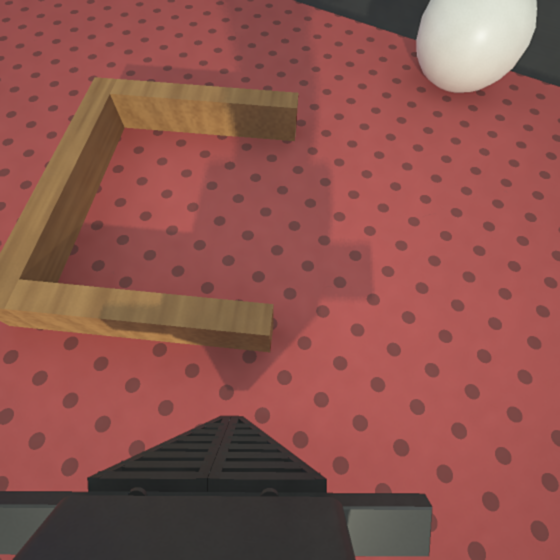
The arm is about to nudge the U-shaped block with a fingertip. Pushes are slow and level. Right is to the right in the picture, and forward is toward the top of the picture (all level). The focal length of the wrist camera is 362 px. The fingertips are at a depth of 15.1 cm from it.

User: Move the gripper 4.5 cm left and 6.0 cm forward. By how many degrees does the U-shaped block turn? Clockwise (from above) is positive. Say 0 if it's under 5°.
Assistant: 0

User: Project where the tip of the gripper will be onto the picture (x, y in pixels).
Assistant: [146, 290]
